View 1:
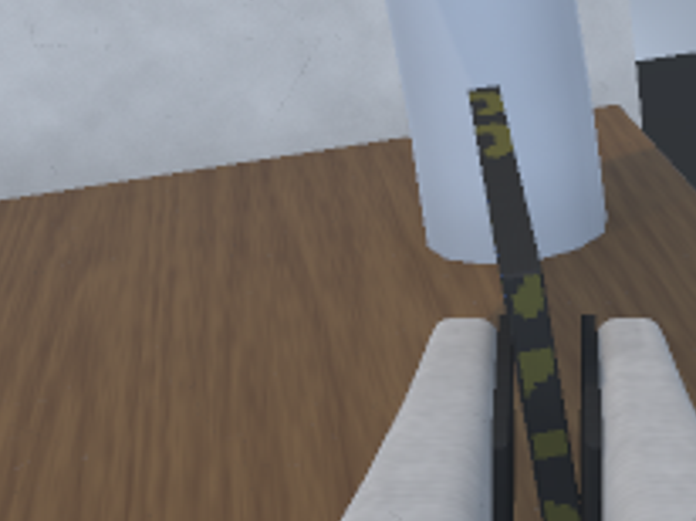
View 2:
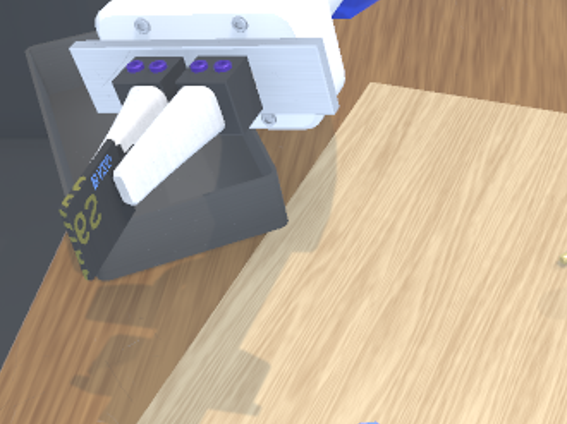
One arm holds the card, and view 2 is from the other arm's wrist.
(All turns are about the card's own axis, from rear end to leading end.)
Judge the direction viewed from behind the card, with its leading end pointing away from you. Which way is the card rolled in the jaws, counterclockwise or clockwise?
counterclockwise
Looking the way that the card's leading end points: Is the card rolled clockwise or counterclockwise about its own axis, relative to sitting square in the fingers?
counterclockwise
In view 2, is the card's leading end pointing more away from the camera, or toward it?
toward
